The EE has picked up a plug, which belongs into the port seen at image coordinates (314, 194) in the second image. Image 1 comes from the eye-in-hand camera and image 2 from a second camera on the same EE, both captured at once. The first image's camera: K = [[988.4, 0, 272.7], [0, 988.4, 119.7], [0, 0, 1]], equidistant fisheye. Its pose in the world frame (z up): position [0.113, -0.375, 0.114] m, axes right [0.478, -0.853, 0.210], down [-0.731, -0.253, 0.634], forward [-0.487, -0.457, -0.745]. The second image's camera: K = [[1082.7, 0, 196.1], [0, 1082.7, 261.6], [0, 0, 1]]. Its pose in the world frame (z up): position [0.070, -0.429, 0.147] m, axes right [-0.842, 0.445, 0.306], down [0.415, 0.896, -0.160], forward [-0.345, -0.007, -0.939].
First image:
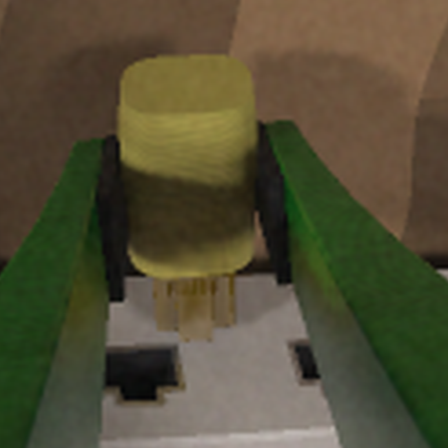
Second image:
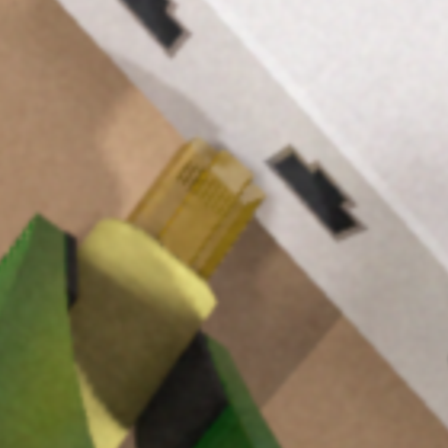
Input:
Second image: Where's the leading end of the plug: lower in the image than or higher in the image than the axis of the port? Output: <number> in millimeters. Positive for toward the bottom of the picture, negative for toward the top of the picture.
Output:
-10.2

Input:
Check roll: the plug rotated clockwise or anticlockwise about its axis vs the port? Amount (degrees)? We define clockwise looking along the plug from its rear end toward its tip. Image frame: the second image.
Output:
5° clockwise

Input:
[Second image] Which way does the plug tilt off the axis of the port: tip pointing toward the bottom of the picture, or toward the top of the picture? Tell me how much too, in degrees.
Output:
10° up

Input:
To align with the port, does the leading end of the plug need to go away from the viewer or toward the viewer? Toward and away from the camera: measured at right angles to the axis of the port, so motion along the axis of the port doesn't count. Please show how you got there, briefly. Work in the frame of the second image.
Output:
The second image: tip at (223, 169), port at (314, 194)
The first image: tip at (193, 313), port at (135, 369)
Let g be the gap along the axis, d the offset away from the second image's camera, and s the offset downward in the second image
s ≈ -10.2 mm
In the second image it looks 5.8 mm out along the axis: 0.9 g + 0.44 d + 0.02 s = 5.8
In the first image it looks 9.9 mm out along the axis: 0.61 g + 0.75 d - 0.27 s = 9.9
Solving: g = 3.3 mm, d = 6.8 mm
Answer: Toward

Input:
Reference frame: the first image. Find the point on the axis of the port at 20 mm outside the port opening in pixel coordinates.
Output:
(150, 278)

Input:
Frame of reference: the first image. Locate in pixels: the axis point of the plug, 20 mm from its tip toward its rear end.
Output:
(190, 220)

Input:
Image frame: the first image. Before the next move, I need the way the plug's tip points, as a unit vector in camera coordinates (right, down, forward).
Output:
[-0.03, 0.77, 0.64]

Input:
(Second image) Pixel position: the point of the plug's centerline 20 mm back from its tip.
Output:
(135, 292)

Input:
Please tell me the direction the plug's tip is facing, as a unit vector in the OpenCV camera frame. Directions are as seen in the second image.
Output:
[0.55, -0.78, 0.30]

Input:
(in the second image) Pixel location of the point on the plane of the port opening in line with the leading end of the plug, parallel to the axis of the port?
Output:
(240, 153)

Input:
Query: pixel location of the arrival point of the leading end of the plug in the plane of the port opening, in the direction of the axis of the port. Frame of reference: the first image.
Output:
(190, 326)

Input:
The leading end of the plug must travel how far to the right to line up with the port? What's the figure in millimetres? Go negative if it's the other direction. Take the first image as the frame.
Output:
-6.9

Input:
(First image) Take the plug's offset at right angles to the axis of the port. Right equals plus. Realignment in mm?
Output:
-6.9 mm

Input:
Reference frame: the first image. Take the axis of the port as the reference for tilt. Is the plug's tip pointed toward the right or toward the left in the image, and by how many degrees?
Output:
Toward the right, 10°

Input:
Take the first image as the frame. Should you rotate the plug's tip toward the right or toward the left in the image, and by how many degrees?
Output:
Toward the left, 10°

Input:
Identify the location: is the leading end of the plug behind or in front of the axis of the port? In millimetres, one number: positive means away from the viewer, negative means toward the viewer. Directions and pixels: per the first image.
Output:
10.2

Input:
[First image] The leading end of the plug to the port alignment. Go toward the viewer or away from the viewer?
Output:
Toward
